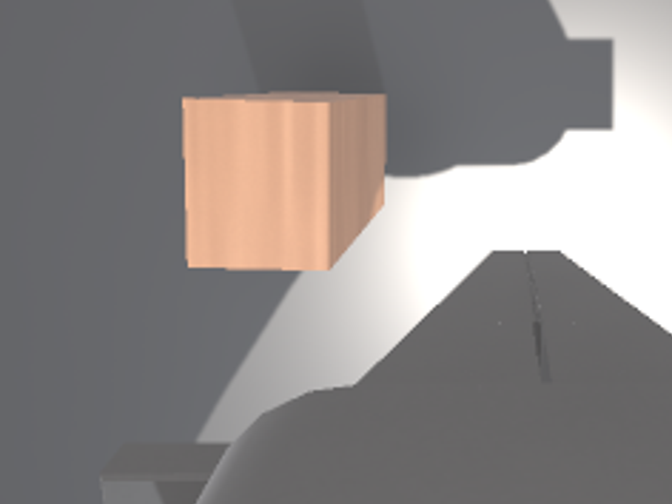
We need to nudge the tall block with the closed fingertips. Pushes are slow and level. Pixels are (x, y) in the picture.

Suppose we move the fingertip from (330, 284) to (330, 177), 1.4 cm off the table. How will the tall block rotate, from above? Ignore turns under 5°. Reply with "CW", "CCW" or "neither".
neither
